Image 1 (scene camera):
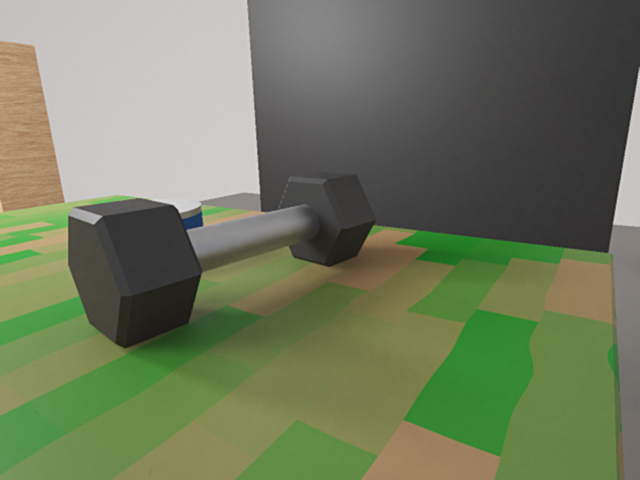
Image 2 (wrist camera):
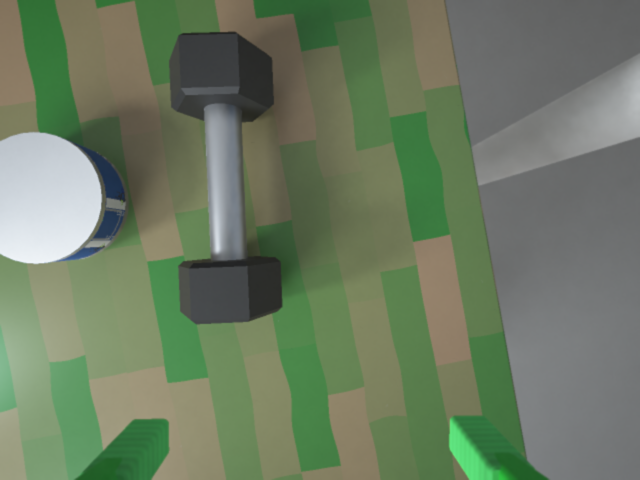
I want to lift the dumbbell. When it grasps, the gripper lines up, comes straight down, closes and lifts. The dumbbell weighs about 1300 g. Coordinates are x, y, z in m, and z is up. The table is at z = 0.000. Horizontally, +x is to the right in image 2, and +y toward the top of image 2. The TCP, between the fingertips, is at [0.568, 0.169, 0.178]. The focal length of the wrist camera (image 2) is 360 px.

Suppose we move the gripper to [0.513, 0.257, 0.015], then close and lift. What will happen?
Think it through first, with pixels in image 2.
Open fingertips: [180, 185] and [285, 186]
Their height above the table: 0.015 m
Way in: clear.
The fingers overlap it by 0.027 m from their tips.
Width at the pads: 0.023 m
Once gripped, the pads press on it head-on.
Weight: about 1300 g
Center of mass: [226, 184], 0.001 m horizontally from the middle of where it's gripped
The pads can hold that.
Answer: It's held firmly, and lifts cleanly.
